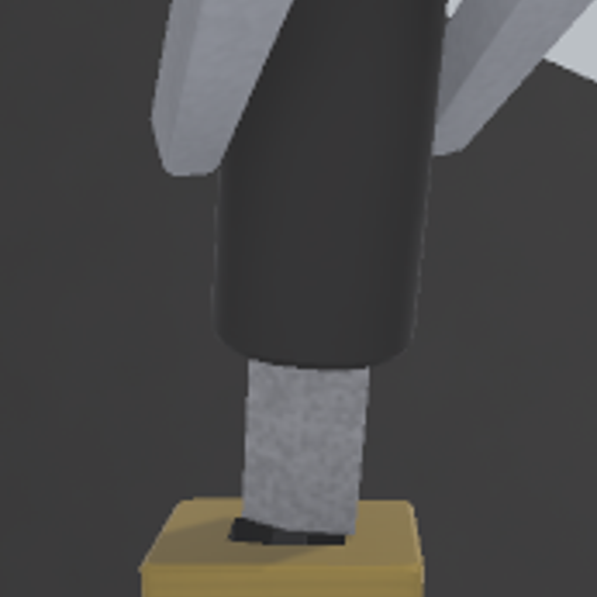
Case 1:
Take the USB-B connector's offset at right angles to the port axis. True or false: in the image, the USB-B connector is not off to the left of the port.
True

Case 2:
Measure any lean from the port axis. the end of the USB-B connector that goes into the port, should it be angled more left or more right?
right

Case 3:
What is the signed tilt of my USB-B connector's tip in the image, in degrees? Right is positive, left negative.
-4°

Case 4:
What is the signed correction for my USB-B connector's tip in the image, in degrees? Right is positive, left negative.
4°

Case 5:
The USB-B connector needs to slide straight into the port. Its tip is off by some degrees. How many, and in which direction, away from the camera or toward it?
15 degrees, away from the camera.

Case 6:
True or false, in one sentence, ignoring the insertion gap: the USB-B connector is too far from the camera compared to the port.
True, it is too far from the camera.

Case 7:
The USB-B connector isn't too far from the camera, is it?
Yes, it is.
